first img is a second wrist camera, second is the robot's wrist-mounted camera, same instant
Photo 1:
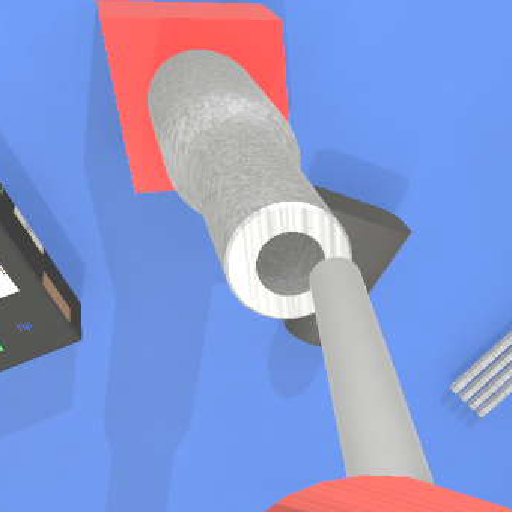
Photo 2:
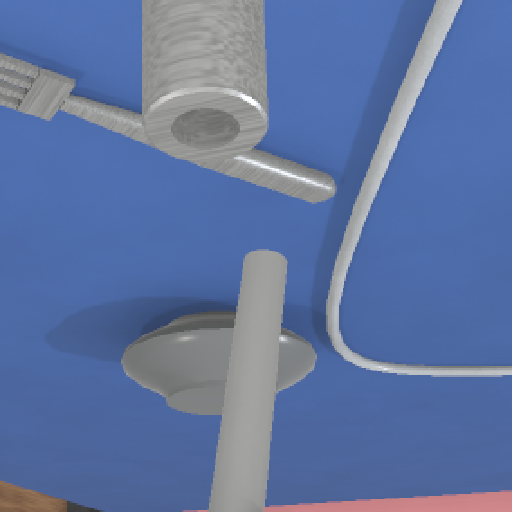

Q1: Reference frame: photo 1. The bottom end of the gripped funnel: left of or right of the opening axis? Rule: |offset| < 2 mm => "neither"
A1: Right
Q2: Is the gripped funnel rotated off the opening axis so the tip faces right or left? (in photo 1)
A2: Right
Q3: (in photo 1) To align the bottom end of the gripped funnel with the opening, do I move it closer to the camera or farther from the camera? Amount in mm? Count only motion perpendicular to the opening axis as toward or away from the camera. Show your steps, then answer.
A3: Photo 1: tip at [335, 279], opening at [291, 264]
Photo 2: tip at [265, 261], opening at [205, 129]
Let g be the gap along the axis, d the offset away from photo 1's camera, and s the offset to the right in photo 1
s ≈ 3.3 mm
In photo 1 it looks 3.0 mm out along the axis: 0.46 g + 0.88 d - 0.04 s = 3.0
In photo 2 it looks 14.3 mm out along the axis: 0.83 g + 0.37 d + 0.41 s = 14.3
Solving: g = 18.3 mm, d = -6.0 mm
So: 6.0 mm farther
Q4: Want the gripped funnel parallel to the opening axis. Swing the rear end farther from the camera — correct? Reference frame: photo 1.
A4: No
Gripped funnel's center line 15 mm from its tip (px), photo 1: [362, 380]
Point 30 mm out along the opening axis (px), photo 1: [368, 407]
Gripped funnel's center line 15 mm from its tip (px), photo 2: [251, 381]
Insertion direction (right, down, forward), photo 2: [-0.02, -0.98, 0.22]
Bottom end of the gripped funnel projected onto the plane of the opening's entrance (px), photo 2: [260, 120]
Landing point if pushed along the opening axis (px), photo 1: [291, 209]
